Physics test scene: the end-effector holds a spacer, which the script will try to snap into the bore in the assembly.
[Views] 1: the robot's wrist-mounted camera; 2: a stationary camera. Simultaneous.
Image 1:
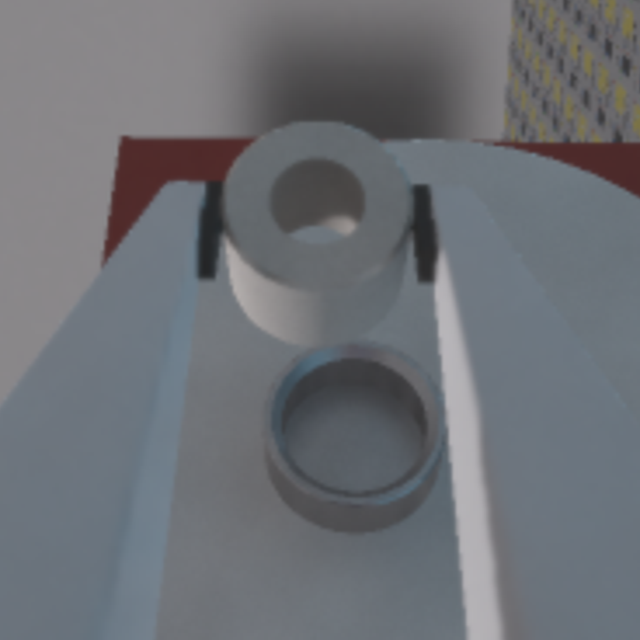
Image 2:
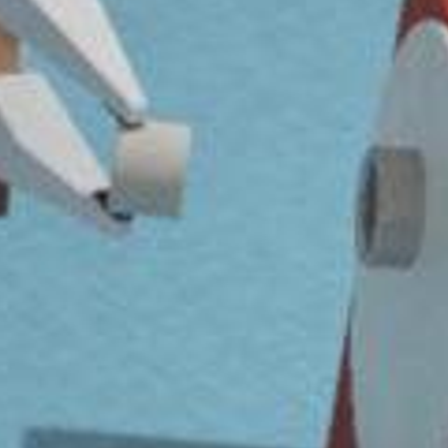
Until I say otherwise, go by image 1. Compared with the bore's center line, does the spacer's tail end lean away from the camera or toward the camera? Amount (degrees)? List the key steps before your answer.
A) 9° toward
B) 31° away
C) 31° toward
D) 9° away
Leading end at [316, 264]
10 mm back along its center line: [317, 231]
If it were straight, that would be at [317, 221]
The difference has a component of 9.8 px toward the camera
At about 6.44 px/mm, that's 9.8 / 6.44 = 1.5 mm
Its tail end leans asin(1.5 / 10) = 9° that way, so its leading end points away from the camera
=> A
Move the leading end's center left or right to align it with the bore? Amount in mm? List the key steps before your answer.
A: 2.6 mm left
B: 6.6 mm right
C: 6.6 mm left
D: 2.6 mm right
Leading end at [316, 264], bore at [354, 417]
Gap along the axis ≈ 46.7 mm
Pushed straight in, it lands at [314, 422]
Its miss has a component of 39.9 px left
Scale that way ≈ 6.06 px/mm
Offset = 39.9 / 6.06 = 6.6 mm
=> B
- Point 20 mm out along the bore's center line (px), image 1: [359, 358]
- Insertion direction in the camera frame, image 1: [0.01, 0.60, 0.80]
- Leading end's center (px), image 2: [185, 173]
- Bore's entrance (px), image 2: [366, 207]
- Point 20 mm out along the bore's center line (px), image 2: [288, 203]
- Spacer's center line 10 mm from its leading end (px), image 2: [145, 168]
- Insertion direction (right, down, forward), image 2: [1.00, 0.03, 0.08]
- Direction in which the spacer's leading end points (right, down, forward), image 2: [0.99, 0.12, -0.04]
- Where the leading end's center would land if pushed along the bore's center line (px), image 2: [370, 181]
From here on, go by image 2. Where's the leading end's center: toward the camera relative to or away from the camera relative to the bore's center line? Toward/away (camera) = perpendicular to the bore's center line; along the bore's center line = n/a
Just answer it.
Toward
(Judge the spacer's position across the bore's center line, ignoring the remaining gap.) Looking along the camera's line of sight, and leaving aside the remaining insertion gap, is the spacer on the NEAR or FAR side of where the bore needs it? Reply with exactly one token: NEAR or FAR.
NEAR
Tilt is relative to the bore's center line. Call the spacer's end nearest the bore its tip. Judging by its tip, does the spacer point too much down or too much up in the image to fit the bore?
down
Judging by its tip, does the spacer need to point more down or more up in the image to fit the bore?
up
